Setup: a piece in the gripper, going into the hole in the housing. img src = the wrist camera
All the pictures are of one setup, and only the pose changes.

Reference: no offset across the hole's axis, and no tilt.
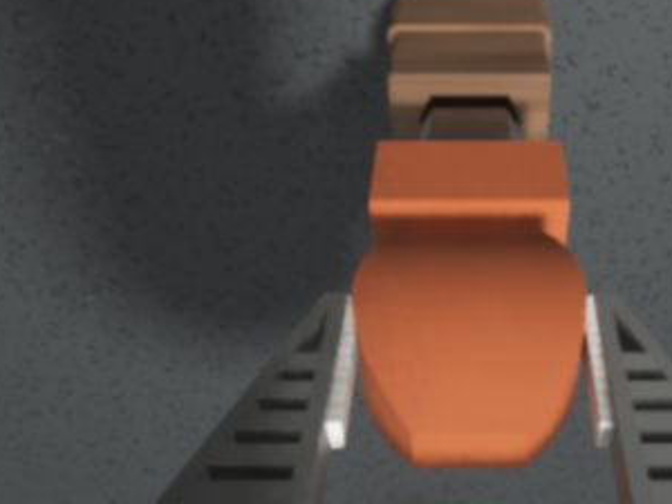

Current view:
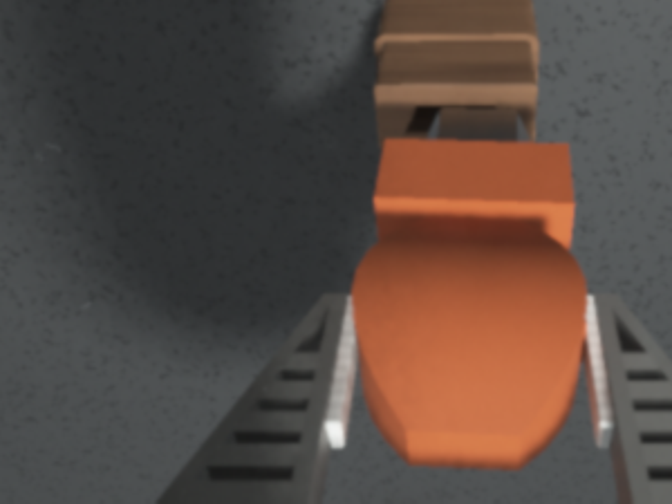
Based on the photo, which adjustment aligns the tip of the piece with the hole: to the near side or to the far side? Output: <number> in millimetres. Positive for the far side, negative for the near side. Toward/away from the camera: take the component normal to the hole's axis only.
2
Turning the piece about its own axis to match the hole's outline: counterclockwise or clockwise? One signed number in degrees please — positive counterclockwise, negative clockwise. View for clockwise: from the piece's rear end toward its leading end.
0
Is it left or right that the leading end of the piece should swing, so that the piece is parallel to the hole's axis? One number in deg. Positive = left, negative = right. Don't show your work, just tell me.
2
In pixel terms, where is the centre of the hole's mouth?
(456, 120)

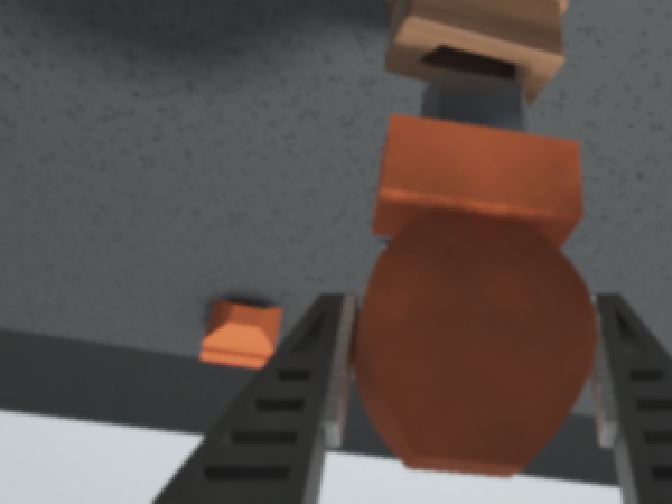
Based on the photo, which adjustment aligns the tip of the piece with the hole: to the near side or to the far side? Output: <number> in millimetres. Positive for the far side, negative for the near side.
2
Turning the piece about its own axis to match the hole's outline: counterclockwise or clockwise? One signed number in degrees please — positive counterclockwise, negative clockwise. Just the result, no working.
-8
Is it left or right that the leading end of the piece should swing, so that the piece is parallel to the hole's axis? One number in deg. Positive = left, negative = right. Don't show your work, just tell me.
0
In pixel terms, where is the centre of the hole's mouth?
(472, 65)

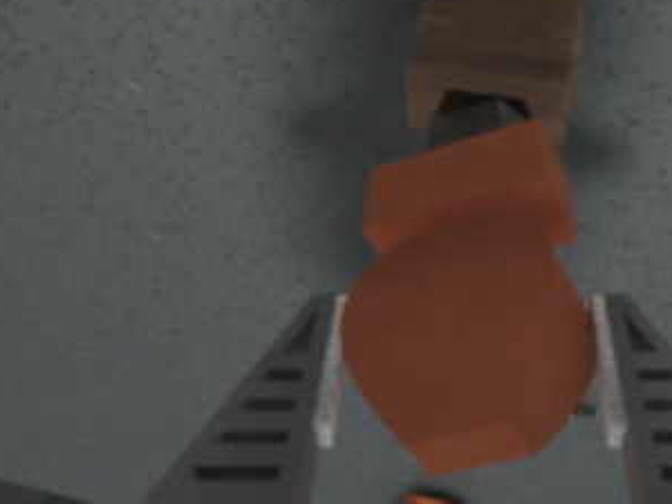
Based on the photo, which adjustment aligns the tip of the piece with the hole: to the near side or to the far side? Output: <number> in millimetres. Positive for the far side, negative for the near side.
-2
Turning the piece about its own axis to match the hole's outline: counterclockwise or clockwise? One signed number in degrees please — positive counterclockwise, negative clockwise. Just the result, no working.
-22
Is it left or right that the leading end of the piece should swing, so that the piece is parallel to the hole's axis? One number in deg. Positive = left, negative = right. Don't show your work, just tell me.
-11
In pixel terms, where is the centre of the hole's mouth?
(484, 108)

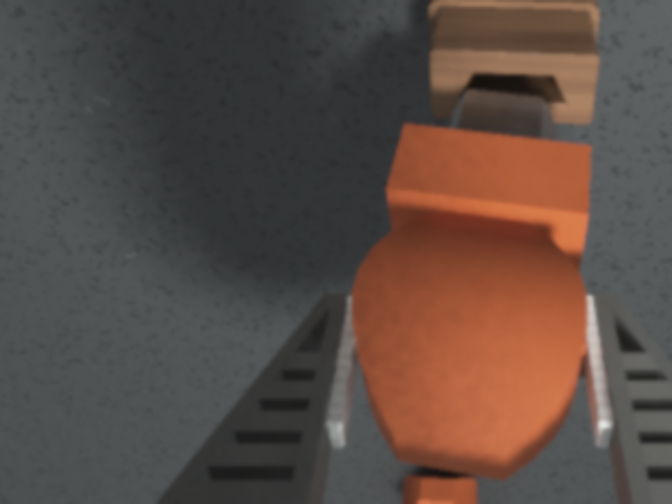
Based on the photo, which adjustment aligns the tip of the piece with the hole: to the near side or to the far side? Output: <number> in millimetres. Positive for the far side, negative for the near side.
-2
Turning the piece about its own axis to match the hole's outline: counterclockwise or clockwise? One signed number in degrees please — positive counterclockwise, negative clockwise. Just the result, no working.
0
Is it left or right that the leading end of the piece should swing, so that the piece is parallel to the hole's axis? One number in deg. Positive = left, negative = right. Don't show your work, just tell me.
6
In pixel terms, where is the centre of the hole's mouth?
(512, 89)

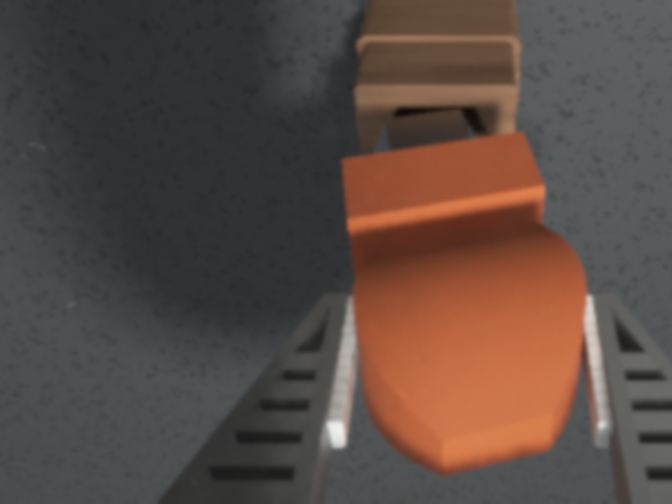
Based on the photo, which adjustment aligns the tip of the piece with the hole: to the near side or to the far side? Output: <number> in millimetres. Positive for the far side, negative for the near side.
2
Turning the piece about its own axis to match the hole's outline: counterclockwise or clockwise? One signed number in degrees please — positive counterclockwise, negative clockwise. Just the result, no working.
0
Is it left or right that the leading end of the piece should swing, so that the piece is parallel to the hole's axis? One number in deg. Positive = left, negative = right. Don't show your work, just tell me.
-12
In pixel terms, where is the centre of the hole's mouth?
(436, 121)

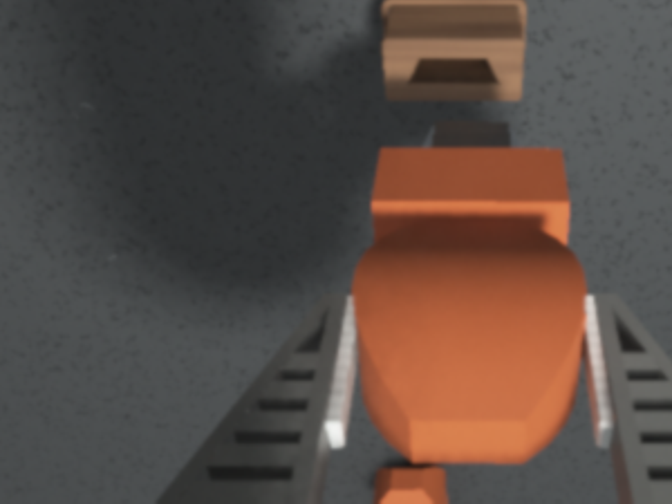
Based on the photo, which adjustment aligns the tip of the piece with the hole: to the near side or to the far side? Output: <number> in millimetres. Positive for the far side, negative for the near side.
2
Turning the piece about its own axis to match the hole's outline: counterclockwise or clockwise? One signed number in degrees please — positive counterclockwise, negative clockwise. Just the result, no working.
0
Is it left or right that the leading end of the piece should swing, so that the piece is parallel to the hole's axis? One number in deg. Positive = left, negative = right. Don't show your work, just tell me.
1
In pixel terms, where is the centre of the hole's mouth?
(453, 71)
